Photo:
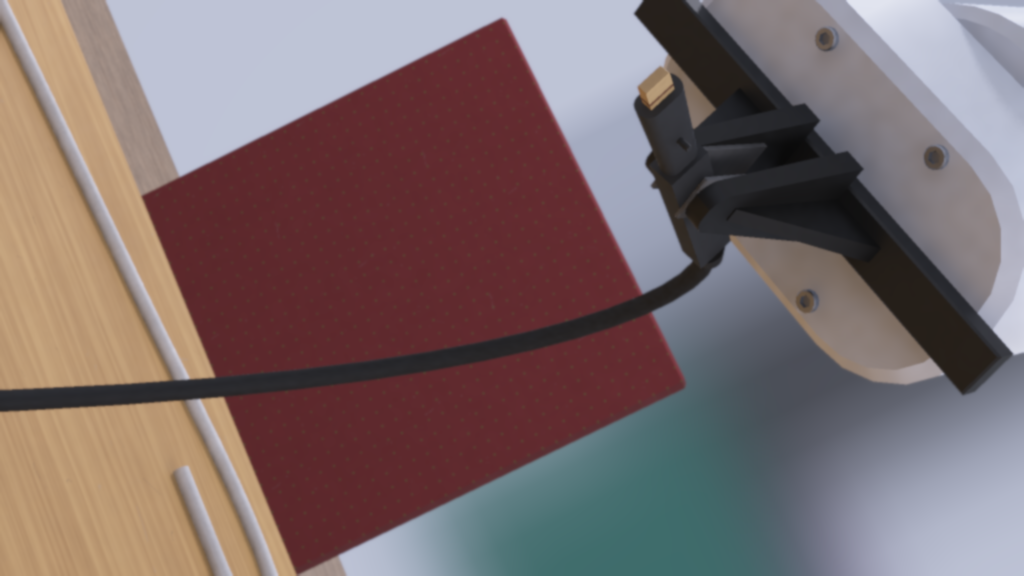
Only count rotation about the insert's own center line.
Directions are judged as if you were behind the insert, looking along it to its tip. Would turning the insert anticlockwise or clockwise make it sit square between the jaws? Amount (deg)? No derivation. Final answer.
Anticlockwise, 7°
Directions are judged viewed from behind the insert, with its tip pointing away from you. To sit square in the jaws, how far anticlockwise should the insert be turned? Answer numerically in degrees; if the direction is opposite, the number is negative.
7
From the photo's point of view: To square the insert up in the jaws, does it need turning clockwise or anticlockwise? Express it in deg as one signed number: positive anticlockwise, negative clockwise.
-7
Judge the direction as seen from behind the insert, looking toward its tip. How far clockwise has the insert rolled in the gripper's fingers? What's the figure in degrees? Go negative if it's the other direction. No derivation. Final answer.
7
